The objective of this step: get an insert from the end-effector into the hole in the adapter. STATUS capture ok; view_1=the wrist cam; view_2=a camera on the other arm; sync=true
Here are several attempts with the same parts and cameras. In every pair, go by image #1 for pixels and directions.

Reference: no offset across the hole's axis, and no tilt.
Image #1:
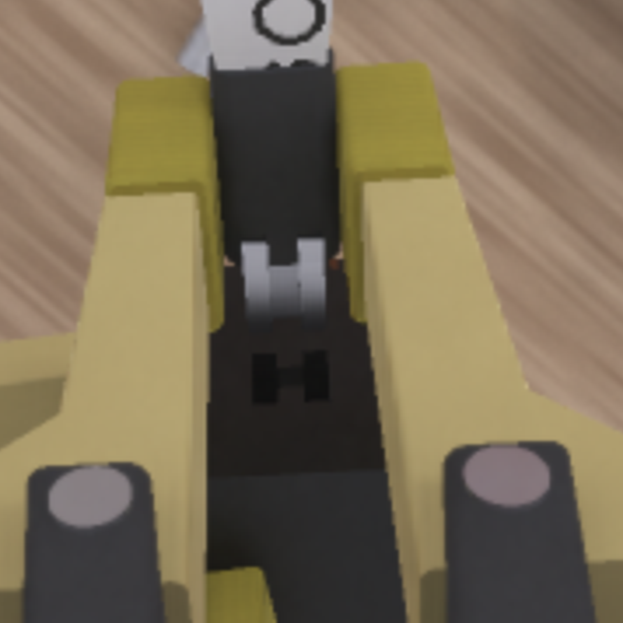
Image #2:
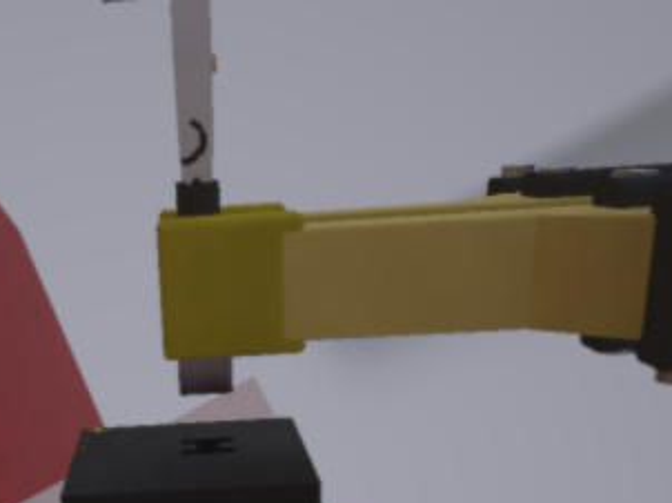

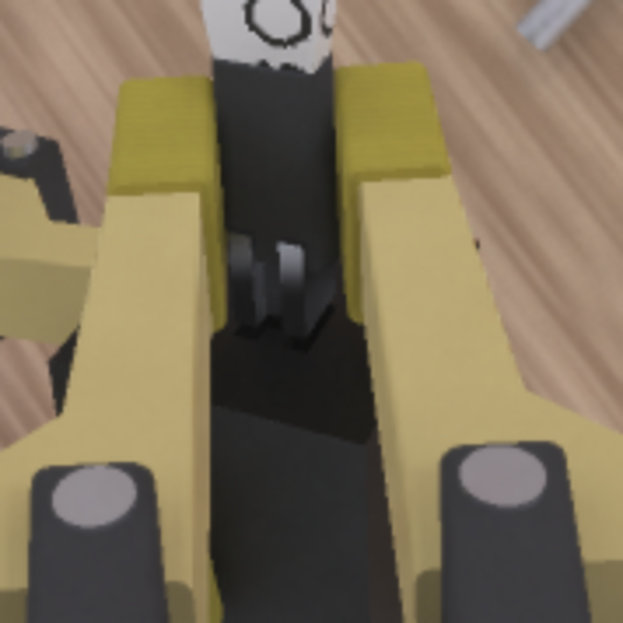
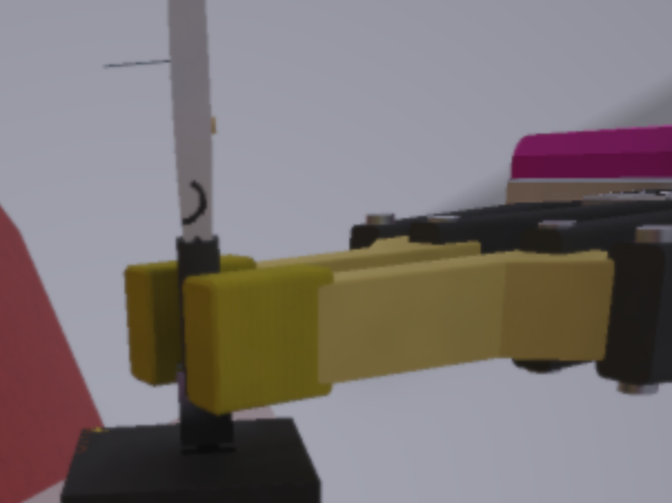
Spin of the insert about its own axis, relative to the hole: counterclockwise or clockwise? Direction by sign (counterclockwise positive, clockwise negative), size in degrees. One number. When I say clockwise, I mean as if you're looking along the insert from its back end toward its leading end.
0.0
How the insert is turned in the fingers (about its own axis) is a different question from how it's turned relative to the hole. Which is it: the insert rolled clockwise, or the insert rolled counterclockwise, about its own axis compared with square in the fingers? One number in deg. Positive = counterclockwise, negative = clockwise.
-25.5
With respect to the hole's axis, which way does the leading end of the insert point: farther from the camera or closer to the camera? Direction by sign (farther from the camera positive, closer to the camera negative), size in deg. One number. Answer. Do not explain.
-0.3
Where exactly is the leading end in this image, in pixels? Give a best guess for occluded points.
(285, 309)
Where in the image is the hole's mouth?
(285, 320)
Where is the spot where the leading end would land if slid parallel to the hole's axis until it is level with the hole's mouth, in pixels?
(286, 320)
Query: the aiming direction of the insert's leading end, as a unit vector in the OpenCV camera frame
[0.07, 0.87, 0.48]

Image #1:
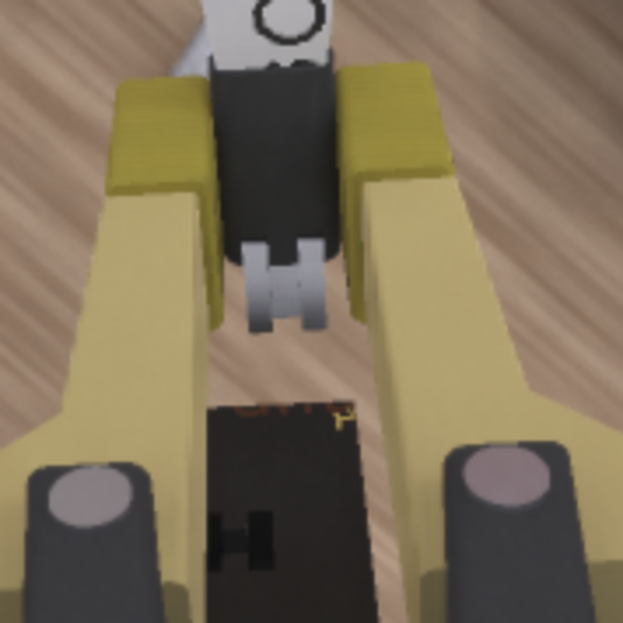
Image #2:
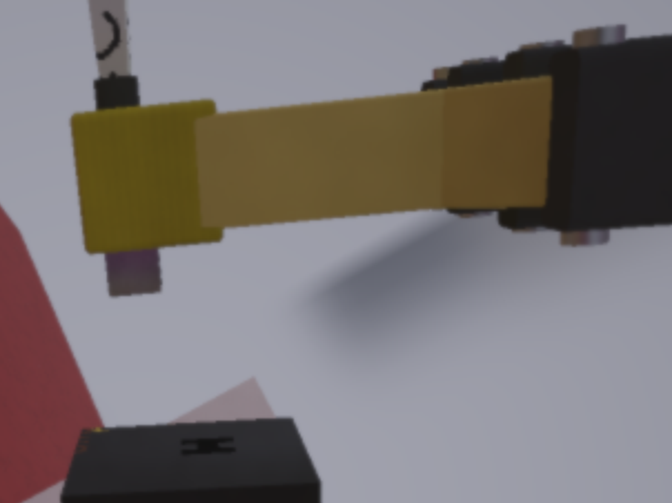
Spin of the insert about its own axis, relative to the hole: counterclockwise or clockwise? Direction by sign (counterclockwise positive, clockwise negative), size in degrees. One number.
0.0
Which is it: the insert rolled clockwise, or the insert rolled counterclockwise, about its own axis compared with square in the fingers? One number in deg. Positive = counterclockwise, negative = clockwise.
0.0
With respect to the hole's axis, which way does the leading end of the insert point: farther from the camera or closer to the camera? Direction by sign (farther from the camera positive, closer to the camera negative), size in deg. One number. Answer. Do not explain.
-1.7
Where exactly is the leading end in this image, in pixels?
(286, 309)
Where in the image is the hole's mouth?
(234, 541)
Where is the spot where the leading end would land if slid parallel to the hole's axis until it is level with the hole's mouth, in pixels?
(294, 471)
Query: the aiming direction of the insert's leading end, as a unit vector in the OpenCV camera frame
[0.07, 0.87, 0.49]

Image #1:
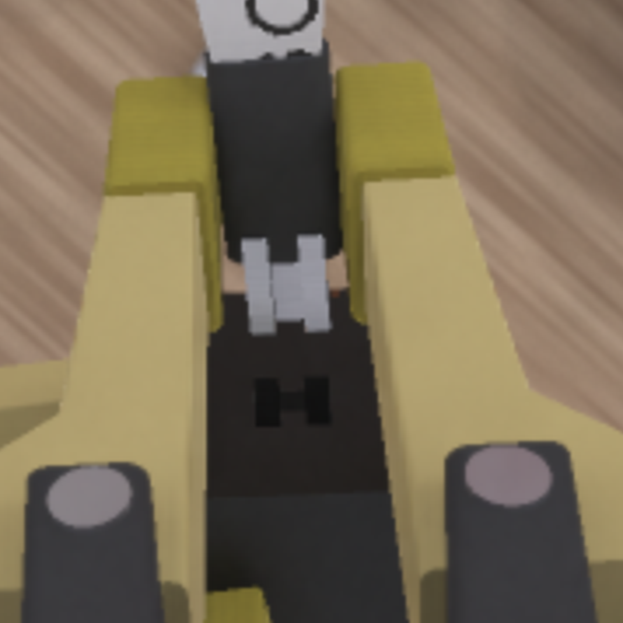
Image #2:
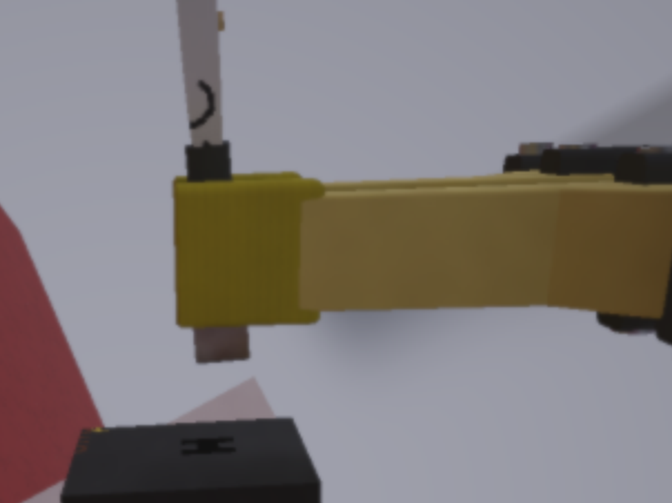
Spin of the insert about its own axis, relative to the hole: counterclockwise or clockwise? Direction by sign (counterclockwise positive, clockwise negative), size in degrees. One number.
-2.2
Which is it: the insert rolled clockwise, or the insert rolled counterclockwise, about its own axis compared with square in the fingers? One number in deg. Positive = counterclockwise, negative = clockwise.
-2.2
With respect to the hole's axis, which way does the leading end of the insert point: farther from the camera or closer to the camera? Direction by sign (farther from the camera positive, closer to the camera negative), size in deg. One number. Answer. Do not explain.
-2.2
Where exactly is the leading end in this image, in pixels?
(290, 312)
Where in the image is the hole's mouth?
(292, 401)
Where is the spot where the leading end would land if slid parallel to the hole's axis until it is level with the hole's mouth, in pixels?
(295, 417)
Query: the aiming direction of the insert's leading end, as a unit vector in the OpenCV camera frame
[0.10, 0.90, 0.43]

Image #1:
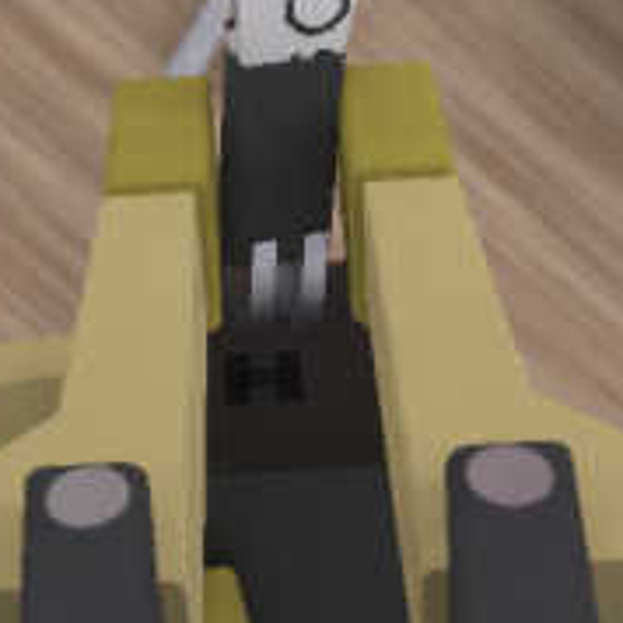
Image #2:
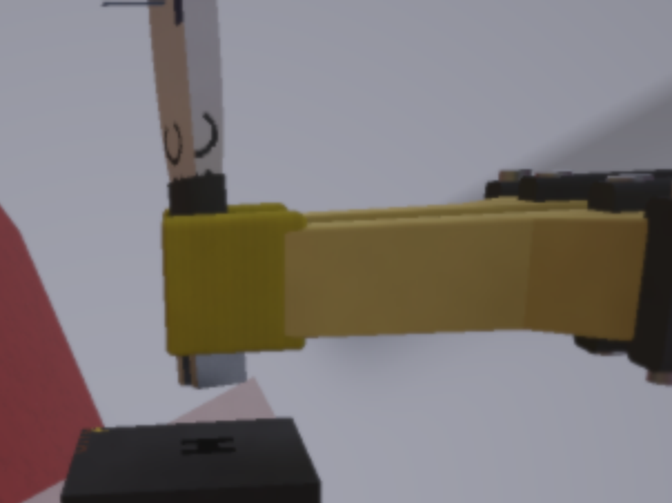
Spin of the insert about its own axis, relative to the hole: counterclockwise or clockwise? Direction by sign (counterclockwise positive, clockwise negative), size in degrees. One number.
21.5
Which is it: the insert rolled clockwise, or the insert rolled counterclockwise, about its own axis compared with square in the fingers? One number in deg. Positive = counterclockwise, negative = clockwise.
21.6
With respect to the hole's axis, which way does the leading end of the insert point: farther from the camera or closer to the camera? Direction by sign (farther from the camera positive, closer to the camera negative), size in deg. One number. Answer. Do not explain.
-2.2
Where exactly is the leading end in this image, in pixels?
(269, 311)
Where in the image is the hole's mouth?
(262, 377)
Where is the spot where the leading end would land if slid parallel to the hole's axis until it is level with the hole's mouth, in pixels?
(274, 383)
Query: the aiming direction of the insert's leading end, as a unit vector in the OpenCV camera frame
[-0.03, 0.89, 0.44]

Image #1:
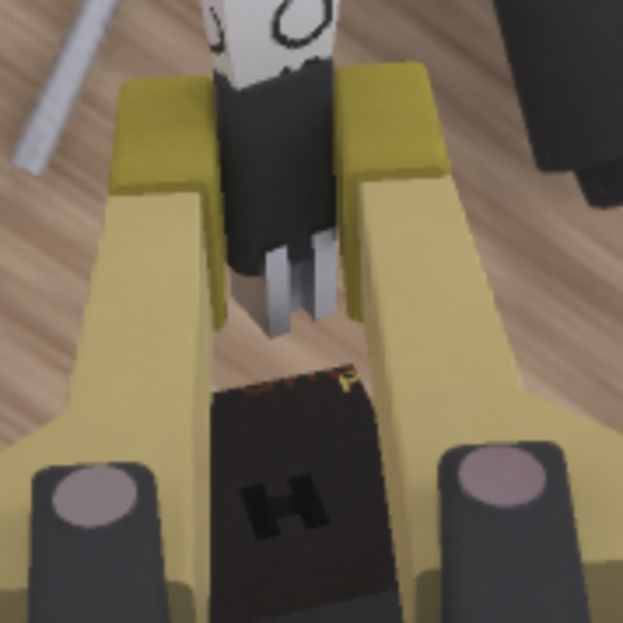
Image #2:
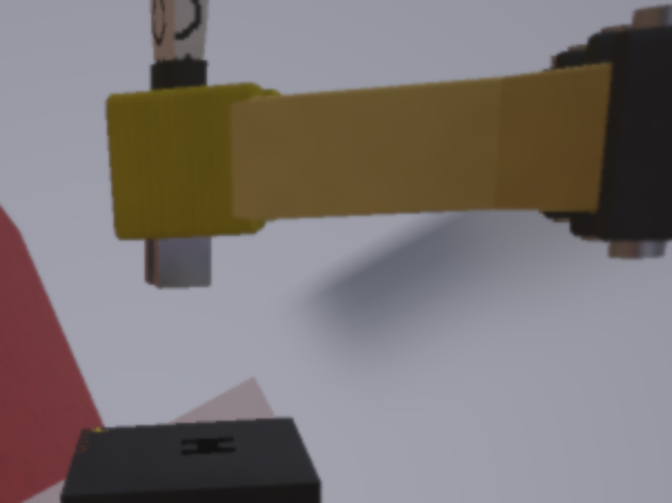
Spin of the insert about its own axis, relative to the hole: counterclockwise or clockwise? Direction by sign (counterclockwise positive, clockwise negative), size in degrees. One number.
15.9
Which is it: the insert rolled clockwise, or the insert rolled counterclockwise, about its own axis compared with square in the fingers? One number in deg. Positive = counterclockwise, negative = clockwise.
28.7
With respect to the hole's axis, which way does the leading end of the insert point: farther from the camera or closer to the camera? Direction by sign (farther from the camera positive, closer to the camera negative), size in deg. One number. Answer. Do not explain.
3.2
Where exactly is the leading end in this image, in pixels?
(283, 306)
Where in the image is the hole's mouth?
(283, 506)
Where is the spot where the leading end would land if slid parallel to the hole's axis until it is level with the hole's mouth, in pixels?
(294, 480)
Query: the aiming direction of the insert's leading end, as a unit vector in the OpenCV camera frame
[0.06, 0.84, 0.54]
